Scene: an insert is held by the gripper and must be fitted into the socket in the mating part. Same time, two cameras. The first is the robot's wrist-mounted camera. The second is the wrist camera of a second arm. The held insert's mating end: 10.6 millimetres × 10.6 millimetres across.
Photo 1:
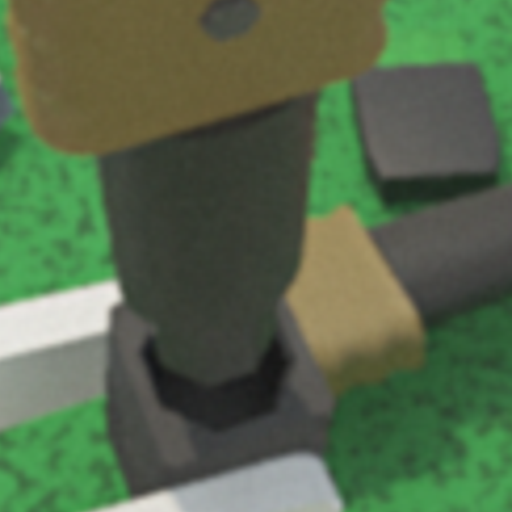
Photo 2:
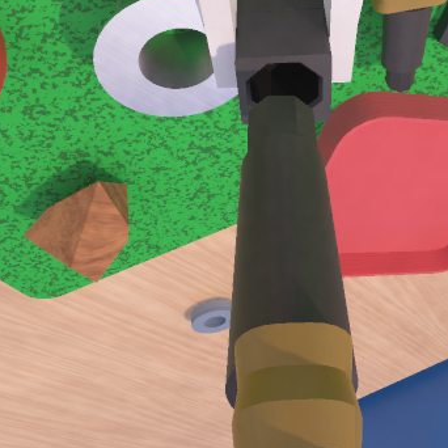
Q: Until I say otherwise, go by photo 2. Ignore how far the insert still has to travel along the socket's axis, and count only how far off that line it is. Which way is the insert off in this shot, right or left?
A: It's off to the left.

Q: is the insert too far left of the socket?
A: yes

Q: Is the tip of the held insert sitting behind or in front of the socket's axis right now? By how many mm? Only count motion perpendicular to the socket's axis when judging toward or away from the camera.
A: 1 mm in front

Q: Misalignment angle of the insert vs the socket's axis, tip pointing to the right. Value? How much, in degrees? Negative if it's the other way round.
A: 0

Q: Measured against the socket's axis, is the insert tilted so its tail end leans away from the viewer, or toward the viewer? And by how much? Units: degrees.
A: 4° toward

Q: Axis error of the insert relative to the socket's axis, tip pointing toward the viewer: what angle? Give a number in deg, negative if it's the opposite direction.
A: -4
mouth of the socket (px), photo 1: (218, 356)
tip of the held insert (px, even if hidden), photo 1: (211, 326)
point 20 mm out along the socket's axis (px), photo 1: (229, 239)
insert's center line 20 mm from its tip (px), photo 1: (207, 209)
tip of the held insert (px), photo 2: (280, 118)
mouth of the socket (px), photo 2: (284, 91)
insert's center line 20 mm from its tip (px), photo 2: (284, 219)
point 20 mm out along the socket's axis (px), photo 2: (290, 184)
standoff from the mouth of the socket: 8 mm
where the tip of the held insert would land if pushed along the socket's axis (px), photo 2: (279, 85)
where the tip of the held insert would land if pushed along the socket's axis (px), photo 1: (207, 370)
